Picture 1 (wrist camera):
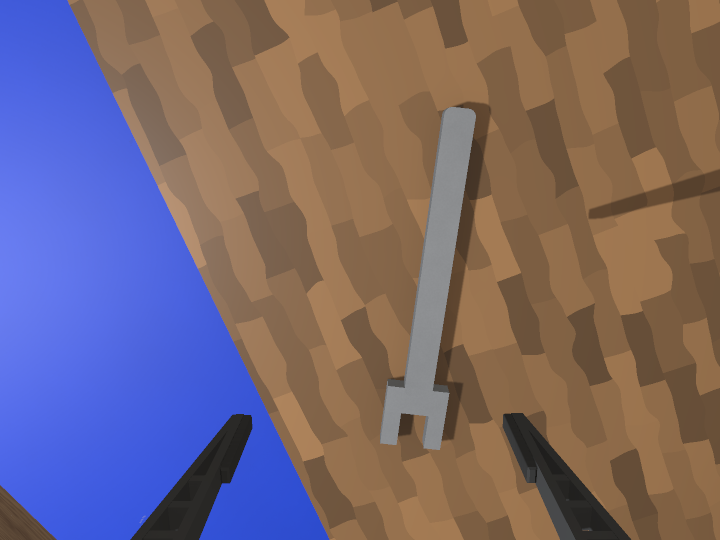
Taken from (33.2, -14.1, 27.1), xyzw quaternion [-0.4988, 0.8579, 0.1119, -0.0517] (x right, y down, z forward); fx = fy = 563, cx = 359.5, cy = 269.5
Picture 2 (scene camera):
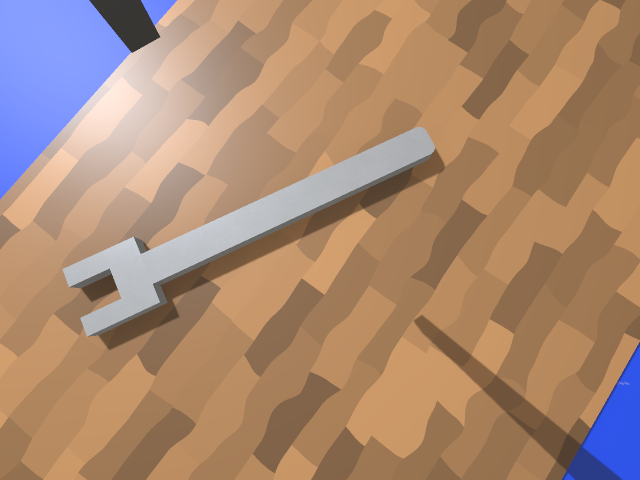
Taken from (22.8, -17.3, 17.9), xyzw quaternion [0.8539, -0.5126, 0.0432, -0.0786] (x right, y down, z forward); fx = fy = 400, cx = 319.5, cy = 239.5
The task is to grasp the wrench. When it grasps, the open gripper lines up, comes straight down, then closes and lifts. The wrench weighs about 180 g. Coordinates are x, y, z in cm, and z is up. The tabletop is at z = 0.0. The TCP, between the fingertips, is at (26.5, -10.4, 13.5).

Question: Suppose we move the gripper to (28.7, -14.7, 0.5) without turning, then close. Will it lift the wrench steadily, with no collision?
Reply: Yes.

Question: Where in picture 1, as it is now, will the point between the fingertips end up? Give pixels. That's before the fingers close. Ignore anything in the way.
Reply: (432, 207)

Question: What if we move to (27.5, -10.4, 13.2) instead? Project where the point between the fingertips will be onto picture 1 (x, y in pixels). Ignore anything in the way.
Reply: (359, 387)

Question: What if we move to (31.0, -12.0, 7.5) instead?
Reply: (350, 215)

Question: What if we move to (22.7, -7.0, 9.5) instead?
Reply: (344, 491)

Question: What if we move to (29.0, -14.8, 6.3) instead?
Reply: (446, 220)

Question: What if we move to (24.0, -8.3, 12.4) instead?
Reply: (356, 499)

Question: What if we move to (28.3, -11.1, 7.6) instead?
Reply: (367, 291)

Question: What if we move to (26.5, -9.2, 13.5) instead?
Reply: (335, 441)
